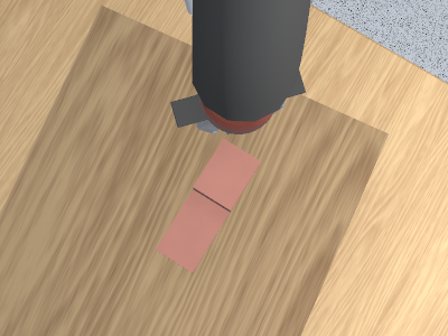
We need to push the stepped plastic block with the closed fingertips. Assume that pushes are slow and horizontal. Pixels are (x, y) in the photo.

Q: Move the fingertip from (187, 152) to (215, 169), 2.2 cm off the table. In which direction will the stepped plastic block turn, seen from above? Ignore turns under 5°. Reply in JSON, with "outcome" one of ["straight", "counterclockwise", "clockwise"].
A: {"outcome": "clockwise"}
